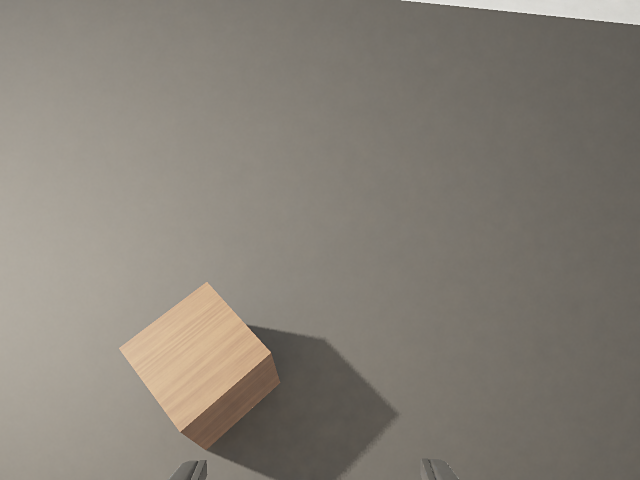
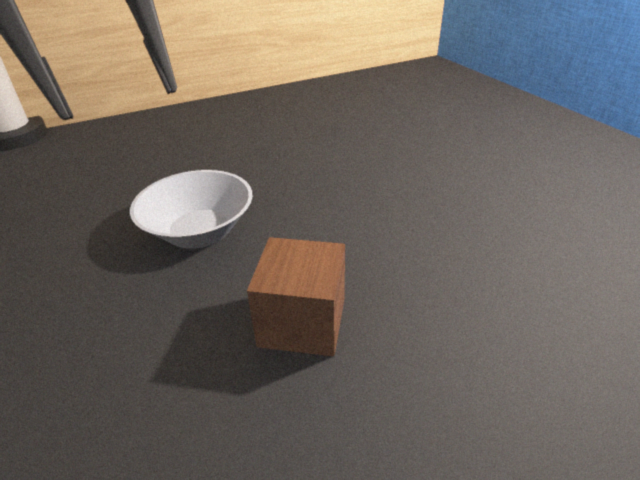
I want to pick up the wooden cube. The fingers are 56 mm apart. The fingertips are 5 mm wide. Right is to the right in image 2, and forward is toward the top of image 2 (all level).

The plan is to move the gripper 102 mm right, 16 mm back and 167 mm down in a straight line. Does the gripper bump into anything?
Yes.
